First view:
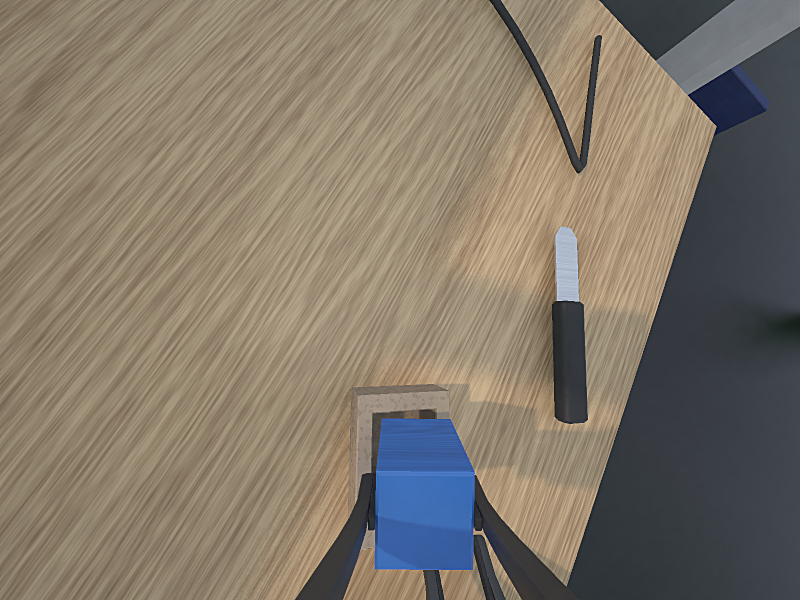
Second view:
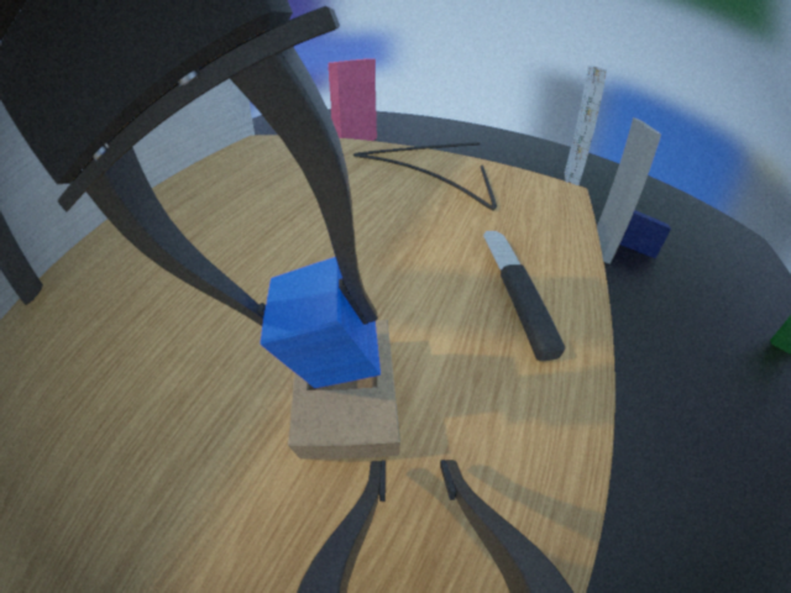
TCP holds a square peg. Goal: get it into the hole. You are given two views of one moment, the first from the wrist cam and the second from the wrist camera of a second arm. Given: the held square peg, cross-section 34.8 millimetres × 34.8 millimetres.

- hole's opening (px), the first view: (405, 445)
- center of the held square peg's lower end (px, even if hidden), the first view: (415, 451)
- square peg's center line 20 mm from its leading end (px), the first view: (418, 474)
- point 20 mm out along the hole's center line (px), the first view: (418, 461)
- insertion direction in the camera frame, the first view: [-0.30, 0.09, 0.95]
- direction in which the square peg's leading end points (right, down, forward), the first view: [-0.02, -0.01, 1.00]
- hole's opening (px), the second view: (342, 359)
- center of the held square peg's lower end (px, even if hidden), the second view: (346, 352)
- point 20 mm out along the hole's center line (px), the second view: (337, 336)
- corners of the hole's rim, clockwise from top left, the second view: (312, 335), (373, 332), (377, 386), (307, 389)
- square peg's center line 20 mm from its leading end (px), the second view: (329, 332)
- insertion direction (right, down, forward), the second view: [-0.01, 0.71, 0.70]
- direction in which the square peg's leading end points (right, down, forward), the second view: [0.27, 0.58, 0.77]
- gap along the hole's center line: 8 mm
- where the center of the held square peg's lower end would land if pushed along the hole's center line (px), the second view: (347, 360)
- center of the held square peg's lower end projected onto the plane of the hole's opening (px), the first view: (410, 446)
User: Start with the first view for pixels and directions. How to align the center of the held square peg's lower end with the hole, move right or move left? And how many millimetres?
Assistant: left, 3 mm
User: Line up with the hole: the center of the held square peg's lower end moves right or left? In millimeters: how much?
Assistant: left, 3 mm
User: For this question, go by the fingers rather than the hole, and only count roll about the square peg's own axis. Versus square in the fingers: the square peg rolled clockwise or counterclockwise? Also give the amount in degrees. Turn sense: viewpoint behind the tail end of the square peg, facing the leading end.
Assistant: 0°
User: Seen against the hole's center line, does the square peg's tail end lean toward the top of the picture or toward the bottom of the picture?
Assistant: down
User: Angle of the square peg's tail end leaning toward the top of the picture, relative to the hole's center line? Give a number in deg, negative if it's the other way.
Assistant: -6
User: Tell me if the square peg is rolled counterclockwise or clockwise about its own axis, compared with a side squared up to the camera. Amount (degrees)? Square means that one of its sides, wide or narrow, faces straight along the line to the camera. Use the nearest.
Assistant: clockwise, 8°
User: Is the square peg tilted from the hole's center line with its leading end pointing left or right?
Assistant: right
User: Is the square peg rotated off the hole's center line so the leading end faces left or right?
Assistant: right
